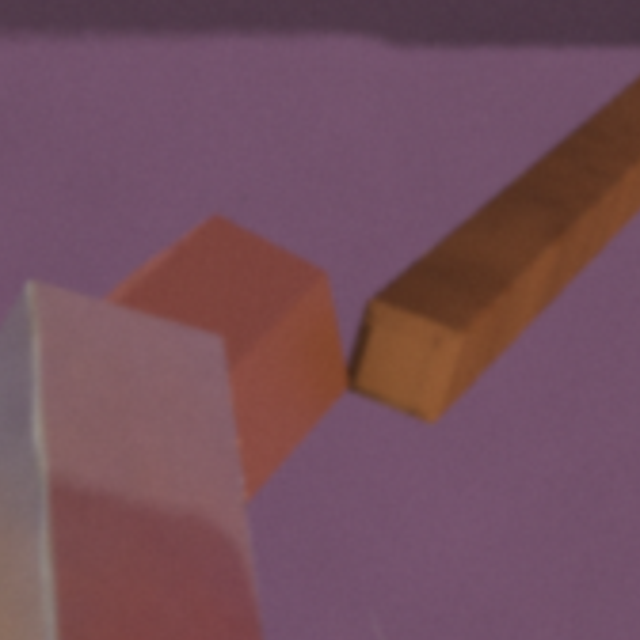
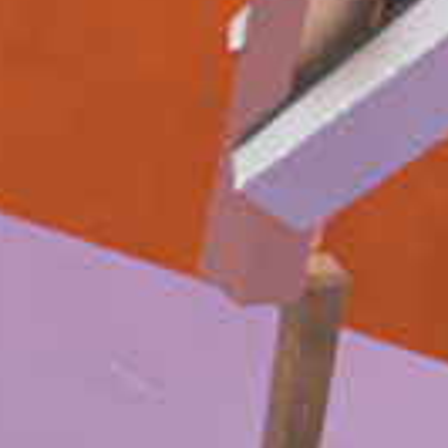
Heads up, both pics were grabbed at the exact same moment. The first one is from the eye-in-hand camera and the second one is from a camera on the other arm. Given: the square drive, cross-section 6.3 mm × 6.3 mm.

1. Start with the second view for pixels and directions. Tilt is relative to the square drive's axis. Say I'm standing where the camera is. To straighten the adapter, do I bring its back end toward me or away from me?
Away
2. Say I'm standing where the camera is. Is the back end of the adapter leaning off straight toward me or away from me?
Toward
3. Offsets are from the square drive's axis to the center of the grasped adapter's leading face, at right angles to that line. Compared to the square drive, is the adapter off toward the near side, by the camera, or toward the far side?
Toward the near side, 5 mm.
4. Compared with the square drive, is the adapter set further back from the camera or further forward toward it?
Further forward
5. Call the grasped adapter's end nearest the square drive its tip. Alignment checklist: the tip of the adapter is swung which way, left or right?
left
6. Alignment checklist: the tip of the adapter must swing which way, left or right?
right
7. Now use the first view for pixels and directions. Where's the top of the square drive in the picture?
(395, 367)
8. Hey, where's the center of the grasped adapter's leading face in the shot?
(242, 325)
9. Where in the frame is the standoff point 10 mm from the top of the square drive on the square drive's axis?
(335, 423)
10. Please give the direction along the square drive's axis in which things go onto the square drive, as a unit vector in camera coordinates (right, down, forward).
[0.48, -0.35, 0.80]
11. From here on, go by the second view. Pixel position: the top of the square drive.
(319, 264)
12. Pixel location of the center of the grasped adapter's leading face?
(254, 269)
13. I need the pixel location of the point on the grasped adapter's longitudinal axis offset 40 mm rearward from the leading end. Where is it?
(314, 12)
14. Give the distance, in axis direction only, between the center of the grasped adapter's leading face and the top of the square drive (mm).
2 mm
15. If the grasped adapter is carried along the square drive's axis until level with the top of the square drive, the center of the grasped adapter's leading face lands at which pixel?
(253, 278)
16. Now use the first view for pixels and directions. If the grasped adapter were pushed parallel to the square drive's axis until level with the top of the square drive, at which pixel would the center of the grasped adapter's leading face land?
(252, 318)
